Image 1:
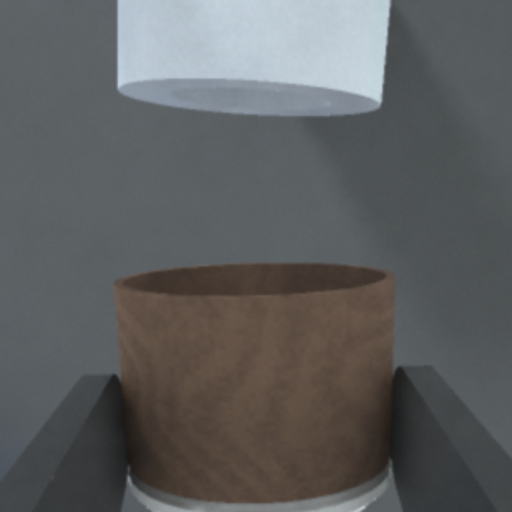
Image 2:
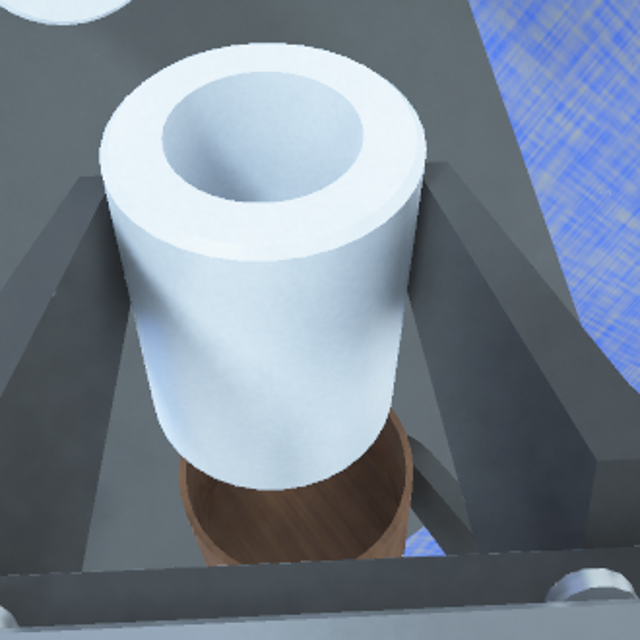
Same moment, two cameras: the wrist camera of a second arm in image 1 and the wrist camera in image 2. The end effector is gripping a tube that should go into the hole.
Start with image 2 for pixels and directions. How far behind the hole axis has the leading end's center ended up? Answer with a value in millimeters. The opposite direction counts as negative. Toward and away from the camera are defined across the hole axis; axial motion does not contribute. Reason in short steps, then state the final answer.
Image 2: leading end at [272, 378], hole at [295, 464]
Image 1: leading end at [249, 100], hole at [254, 277]
Let g be the gap along the axis, d the offset away from image 2's camera, and s the offset to the right in image 2
s ≈ -1.7 mm
In image 2 it looks 13.2 mm out along the axis: 0.42 g + 0.91 d + 0.01 s = 13.2
In image 1 it looks 24.9 mm out along the axis: 0.99 g + 0.1 d - 0.06 s = 24.9
Solving: g = 24.7 mm, d = 3.1 mm
Answer: 3.1
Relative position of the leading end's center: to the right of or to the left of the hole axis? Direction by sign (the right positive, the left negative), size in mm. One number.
-1.7
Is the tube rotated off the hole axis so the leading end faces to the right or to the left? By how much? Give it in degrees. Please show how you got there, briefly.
Leading end at [272, 378]
30 mm back along its center line: [267, 248]
If it were straight, that would be at [255, 260]
The difference has a component of 13.7 px to the right
At about 7.73 px/mm, that's 13.7 / 7.73 = 1.8 mm
Its rear end leans asin(1.8 / 30) = 3° that way, so its leading end points to the left
Answer: left, 3°
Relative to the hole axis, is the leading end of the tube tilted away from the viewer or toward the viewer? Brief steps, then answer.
If it were straight, the tube would be seen about 30° from end-on
It's seen about 34° from end-on
Its rear end leans 34 - 30 = 4° away from the viewer, so its leading end points toward the viewer
Answer: toward
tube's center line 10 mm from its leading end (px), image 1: [253, 23]
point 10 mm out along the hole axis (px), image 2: [291, 438]
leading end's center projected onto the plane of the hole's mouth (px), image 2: [283, 448]
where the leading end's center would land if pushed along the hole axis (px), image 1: [254, 274]
